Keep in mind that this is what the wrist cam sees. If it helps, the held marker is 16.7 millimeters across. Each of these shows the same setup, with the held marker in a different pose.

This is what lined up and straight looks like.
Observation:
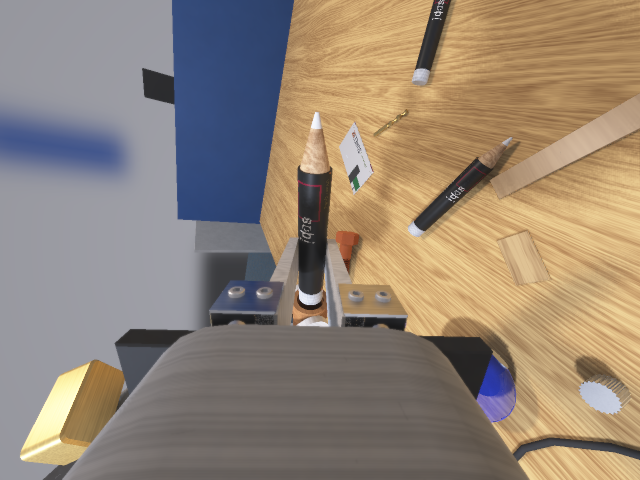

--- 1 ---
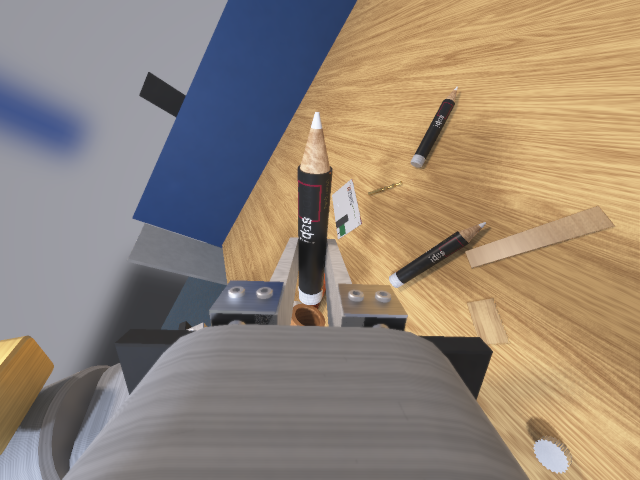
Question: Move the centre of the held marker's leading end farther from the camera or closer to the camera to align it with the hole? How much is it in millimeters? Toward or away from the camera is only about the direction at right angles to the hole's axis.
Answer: Closer, 5.7 mm
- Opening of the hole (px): [308, 316]
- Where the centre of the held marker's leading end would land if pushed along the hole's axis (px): [304, 309]

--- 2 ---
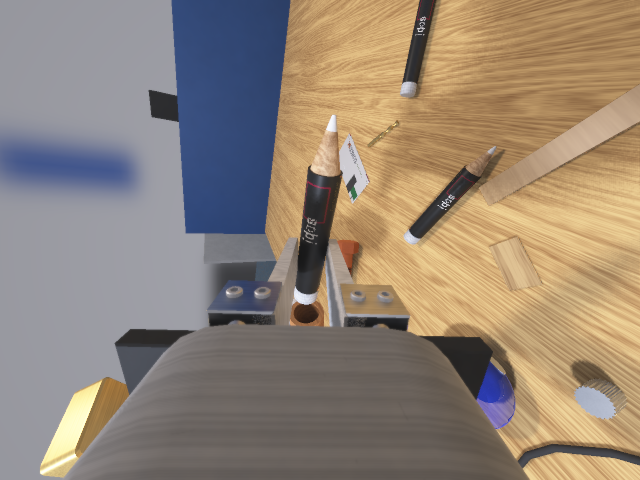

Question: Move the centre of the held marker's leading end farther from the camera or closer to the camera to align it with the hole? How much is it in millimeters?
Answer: Closer, 1.7 mm
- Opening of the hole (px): [306, 312]
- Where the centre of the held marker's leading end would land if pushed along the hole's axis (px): [306, 310]

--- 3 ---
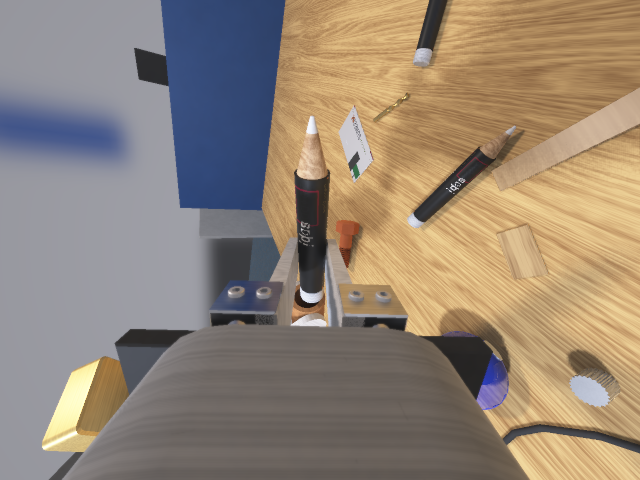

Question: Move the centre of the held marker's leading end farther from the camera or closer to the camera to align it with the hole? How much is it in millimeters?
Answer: Farther, 0.2 mm
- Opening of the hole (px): [307, 296]
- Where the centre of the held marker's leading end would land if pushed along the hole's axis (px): [311, 296]

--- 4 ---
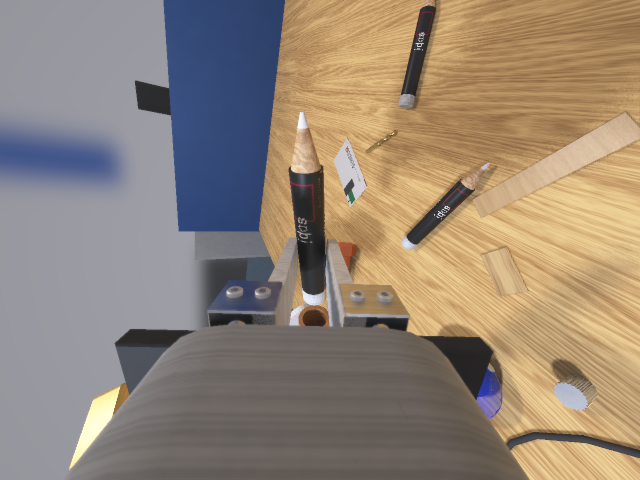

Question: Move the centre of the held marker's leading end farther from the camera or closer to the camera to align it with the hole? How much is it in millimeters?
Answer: Farther, 3.3 mm
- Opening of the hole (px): [314, 318]
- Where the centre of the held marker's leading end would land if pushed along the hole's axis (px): [314, 322]

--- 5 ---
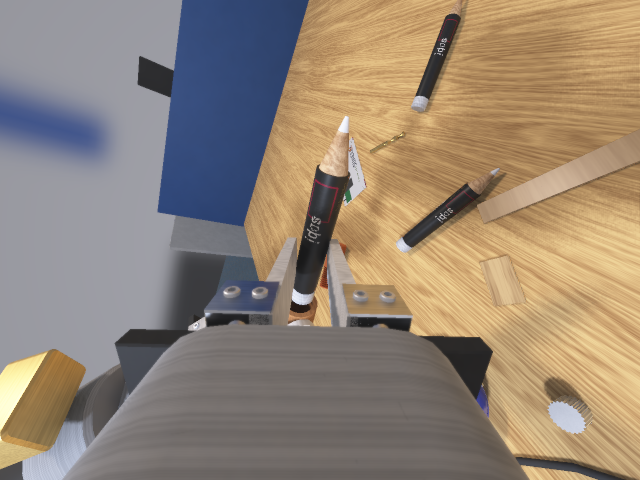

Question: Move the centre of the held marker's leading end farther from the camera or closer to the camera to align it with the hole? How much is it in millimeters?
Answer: Closer, 2.8 mm
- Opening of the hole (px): [299, 301]
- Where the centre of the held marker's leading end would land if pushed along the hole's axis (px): [301, 299]

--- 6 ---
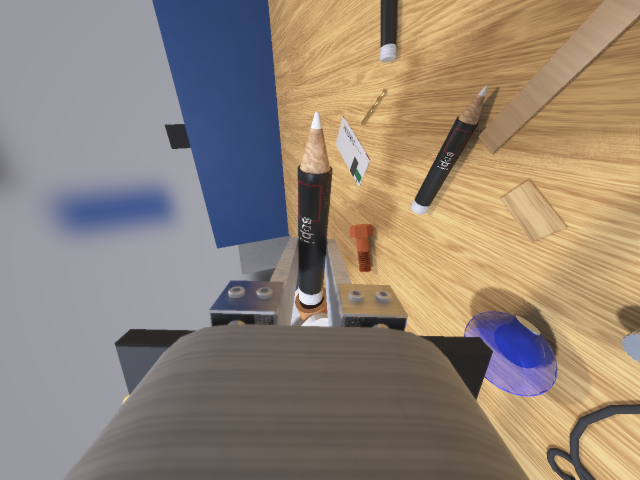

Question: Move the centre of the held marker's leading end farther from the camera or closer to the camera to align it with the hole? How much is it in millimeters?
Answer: Farther, 5.3 mm
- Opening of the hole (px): [311, 298]
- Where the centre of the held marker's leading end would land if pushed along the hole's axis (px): [313, 303]
